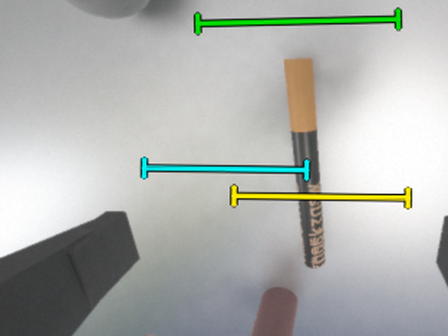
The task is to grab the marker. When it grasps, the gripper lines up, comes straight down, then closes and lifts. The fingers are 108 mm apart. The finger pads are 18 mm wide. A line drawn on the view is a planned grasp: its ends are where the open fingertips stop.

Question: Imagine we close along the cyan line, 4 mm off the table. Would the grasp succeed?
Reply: No
